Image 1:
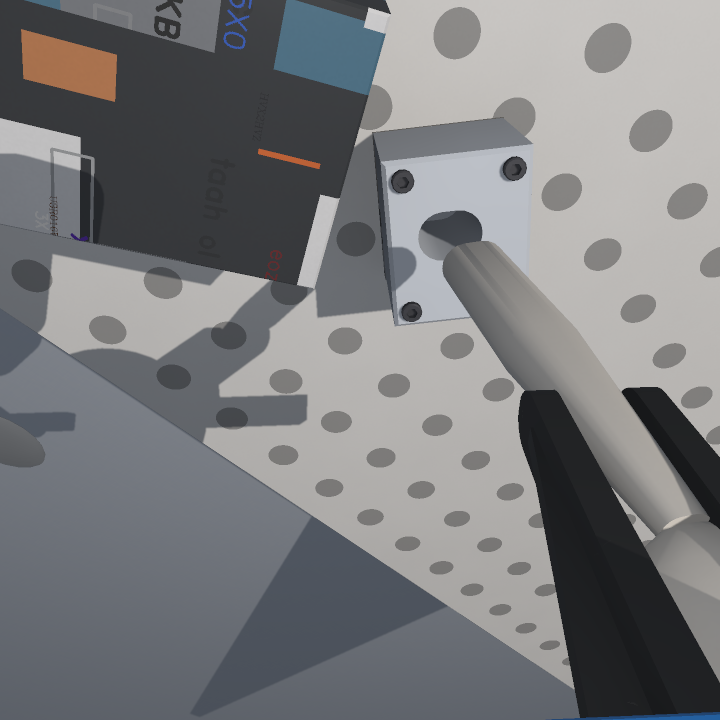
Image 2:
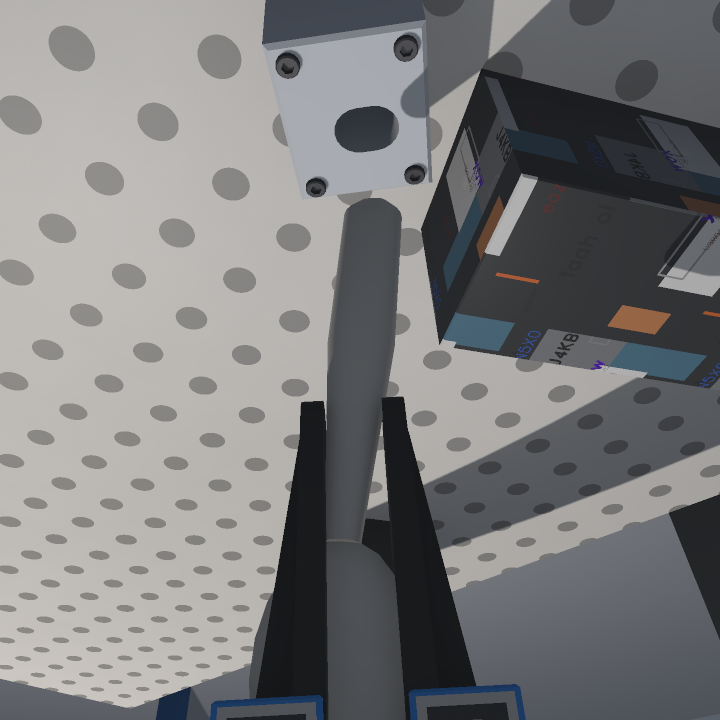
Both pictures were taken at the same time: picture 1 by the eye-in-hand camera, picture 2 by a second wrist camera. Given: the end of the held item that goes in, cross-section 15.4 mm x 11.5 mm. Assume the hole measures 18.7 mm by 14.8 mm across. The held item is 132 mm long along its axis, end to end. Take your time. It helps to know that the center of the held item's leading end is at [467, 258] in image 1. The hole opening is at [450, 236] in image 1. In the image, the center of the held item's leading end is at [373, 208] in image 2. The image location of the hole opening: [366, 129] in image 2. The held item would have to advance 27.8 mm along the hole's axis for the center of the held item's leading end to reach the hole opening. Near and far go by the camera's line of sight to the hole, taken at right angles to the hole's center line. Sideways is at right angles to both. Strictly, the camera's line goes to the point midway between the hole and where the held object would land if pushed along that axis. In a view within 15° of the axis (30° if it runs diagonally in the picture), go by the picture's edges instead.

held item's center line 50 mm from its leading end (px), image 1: [550, 361]
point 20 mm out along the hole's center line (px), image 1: [462, 263]
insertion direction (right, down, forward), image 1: [-0.04, -0.52, 0.85]
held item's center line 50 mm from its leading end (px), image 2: [359, 361]
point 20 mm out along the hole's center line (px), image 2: [370, 175]
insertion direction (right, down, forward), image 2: [-0.05, -0.82, 0.57]
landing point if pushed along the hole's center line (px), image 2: [368, 143]
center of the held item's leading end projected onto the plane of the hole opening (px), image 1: [450, 220]
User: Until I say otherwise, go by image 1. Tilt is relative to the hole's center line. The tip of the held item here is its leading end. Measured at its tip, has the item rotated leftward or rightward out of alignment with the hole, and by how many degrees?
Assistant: Leftward, 6°
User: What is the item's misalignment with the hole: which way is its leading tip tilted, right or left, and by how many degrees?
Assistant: Left, 6 degrees
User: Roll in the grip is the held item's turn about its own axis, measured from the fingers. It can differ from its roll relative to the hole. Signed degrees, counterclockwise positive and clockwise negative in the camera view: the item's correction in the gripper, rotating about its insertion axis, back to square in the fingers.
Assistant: -5°
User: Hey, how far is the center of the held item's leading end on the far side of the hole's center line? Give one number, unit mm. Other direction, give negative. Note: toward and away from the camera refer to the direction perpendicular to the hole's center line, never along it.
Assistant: -4.2
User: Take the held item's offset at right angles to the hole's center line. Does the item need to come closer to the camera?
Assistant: No.
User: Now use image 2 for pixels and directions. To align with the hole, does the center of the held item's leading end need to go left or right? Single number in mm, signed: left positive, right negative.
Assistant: +0.1
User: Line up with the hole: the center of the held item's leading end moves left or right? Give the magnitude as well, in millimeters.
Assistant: left, 0.1 mm
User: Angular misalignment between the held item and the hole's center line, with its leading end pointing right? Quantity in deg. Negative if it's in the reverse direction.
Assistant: +7
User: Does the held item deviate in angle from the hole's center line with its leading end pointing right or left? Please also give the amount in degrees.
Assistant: right, 7°
